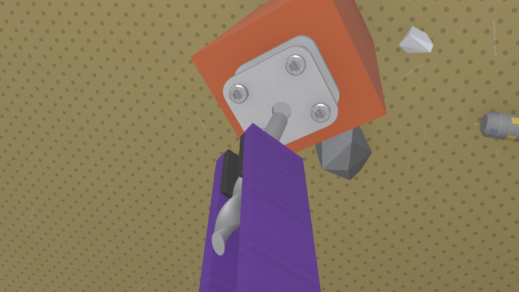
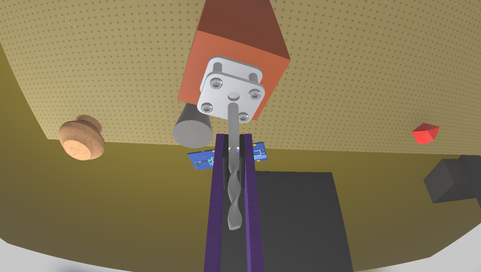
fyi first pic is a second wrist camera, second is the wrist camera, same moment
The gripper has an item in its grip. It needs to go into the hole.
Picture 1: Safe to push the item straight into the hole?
Yes. It's lined up and straight, so slide it straight in.
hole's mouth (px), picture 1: (281, 111)
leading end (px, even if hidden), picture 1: (279, 119)
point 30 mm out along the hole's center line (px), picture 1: (265, 149)
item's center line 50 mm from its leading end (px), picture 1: (238, 201)
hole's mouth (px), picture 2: (233, 96)
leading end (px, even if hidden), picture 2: (233, 105)
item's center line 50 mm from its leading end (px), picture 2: (234, 192)
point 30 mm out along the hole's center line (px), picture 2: (233, 137)
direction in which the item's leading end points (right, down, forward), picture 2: [-0.01, -0.76, 0.65]
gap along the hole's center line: 7.9 mm
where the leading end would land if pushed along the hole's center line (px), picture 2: (233, 96)
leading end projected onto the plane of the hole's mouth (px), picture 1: (282, 111)
